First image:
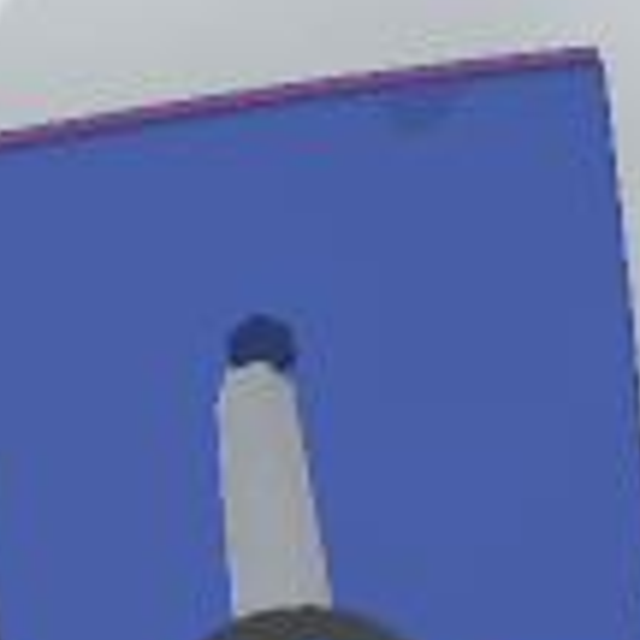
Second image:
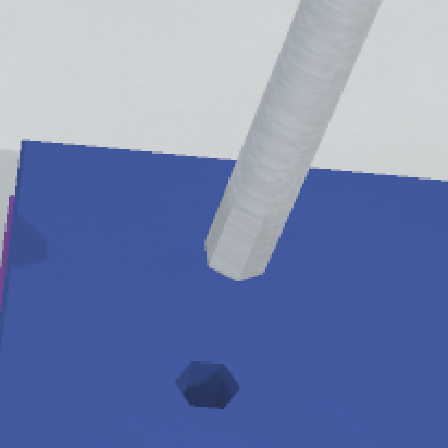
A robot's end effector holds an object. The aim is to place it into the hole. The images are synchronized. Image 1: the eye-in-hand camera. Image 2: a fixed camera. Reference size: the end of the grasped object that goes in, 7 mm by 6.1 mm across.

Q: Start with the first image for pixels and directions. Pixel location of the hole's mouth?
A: (261, 349)

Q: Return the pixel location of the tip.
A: (254, 394)

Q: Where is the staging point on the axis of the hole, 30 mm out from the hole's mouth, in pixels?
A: (252, 414)

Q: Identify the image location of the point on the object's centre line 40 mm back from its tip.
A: (279, 587)

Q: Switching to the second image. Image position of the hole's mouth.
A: (207, 384)

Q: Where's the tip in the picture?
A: (233, 260)

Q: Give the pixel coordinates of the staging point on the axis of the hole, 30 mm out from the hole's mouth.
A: (243, 201)

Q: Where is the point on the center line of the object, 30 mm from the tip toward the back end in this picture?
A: (323, 42)

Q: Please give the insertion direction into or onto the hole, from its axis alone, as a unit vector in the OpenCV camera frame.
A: [-0.09, 0.66, 0.75]

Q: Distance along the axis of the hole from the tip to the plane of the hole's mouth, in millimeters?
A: 21.2 mm

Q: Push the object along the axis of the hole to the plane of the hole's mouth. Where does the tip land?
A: (208, 385)

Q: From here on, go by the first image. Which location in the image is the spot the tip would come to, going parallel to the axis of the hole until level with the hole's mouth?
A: (260, 350)

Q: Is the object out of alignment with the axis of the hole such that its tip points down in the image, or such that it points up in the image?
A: up

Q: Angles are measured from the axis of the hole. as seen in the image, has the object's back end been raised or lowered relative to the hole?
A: it's been lowered.

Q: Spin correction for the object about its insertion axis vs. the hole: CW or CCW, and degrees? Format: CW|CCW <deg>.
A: CCW 23

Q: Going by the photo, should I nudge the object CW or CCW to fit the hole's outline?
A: Nudge it 23° CCW.
